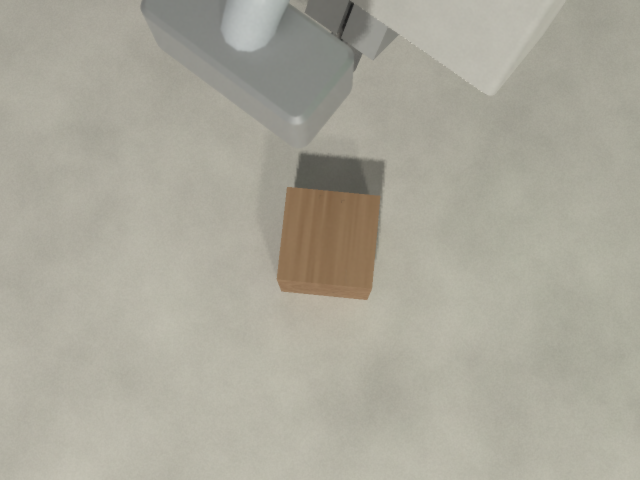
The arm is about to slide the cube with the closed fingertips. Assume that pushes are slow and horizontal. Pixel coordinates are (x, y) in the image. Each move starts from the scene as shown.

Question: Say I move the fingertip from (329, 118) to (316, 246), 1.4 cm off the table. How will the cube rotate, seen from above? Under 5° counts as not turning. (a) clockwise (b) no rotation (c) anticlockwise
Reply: c

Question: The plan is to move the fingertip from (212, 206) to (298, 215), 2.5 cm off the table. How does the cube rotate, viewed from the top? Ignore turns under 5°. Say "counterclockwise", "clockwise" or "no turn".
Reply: clockwise

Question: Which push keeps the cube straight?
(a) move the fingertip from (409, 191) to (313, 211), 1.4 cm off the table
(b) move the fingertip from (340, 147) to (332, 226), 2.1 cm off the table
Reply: (b)

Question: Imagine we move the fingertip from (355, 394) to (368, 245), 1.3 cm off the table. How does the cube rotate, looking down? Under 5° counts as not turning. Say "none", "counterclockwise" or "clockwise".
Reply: counterclockwise

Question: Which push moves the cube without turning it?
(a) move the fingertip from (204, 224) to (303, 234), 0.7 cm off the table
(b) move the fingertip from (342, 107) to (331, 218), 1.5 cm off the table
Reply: (b)

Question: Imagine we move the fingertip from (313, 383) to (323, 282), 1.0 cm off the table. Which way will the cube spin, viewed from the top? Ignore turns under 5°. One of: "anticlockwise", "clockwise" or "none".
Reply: none

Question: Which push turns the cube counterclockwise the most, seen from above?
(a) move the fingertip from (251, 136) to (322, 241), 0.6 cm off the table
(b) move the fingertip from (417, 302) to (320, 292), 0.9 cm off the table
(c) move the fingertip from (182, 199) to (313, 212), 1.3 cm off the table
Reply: (a)
